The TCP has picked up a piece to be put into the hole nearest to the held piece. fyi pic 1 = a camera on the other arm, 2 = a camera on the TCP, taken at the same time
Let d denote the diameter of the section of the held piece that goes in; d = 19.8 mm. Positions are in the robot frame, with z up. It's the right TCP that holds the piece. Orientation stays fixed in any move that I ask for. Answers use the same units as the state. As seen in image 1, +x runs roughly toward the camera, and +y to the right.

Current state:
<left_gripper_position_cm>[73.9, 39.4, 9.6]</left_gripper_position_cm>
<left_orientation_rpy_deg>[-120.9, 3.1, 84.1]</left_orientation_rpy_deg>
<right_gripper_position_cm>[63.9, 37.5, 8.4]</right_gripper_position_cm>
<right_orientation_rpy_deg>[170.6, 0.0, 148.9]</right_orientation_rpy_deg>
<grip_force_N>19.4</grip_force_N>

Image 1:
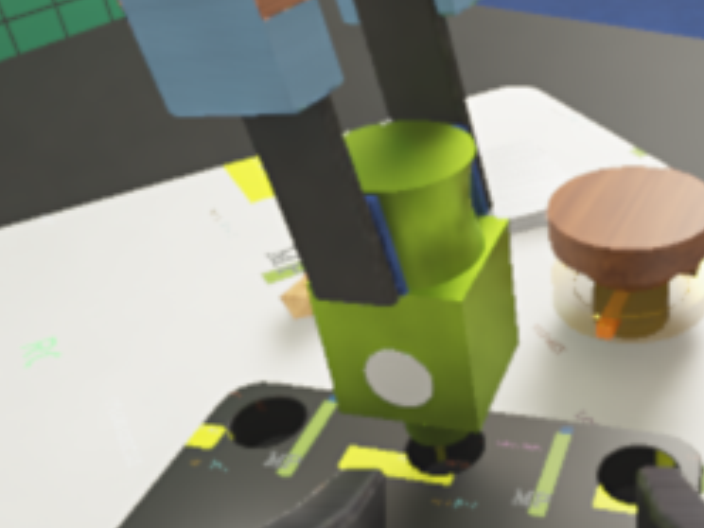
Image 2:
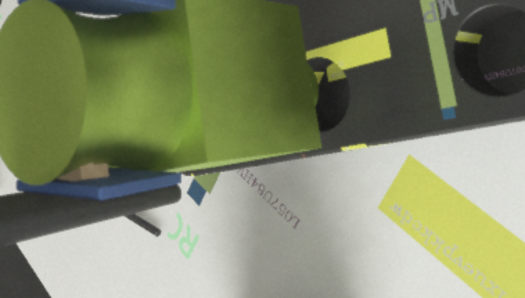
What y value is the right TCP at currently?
37.5
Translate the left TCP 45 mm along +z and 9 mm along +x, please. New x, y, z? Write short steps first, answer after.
Now at [73.9, 39.4, 9.6]
Move by [0.9, 0.0, 4.5]
x: 73.9 + 0.9 = 74.8
y: 39.4 + 0.0 = 39.4
z: 9.6 + 4.5 = 14.1
Final answer: [74.8, 39.4, 14.1]
